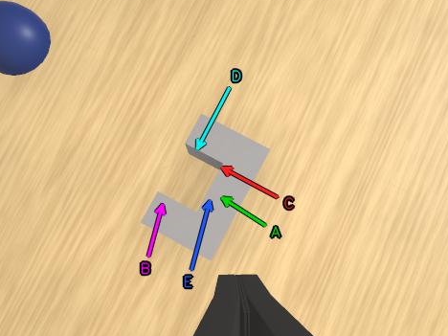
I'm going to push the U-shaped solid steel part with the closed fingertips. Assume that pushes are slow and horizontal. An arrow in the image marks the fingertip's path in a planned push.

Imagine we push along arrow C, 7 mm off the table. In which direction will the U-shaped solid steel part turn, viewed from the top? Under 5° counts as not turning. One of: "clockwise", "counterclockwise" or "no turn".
counterclockwise
